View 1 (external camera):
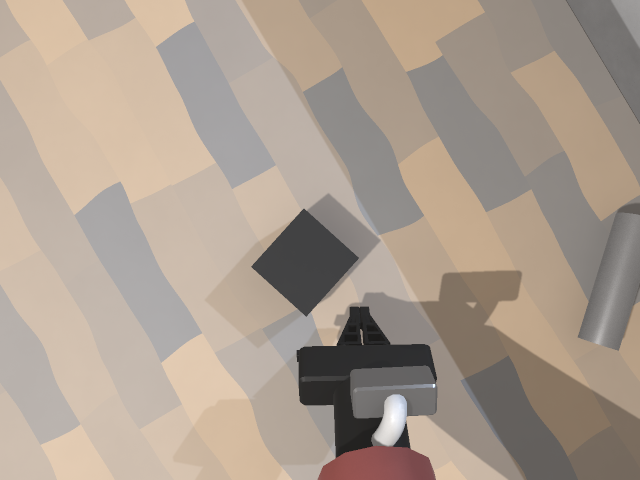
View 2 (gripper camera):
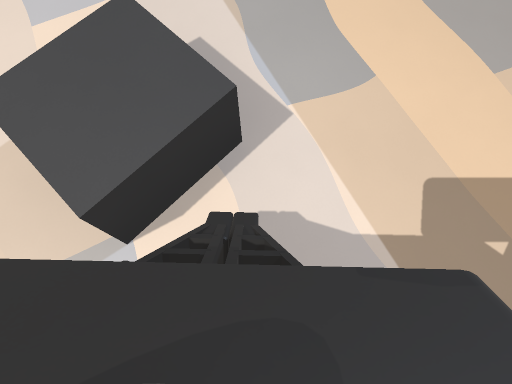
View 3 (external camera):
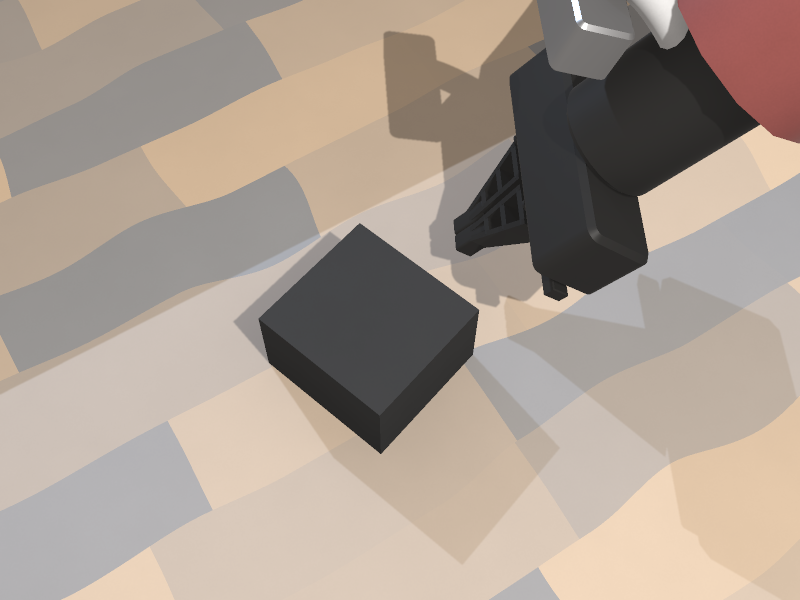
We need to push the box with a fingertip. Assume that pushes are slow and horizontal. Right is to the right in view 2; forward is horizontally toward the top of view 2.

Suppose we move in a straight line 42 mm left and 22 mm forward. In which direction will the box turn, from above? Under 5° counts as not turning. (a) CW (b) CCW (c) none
a

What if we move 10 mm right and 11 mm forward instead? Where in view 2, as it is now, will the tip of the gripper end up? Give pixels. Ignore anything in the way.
(262, 195)
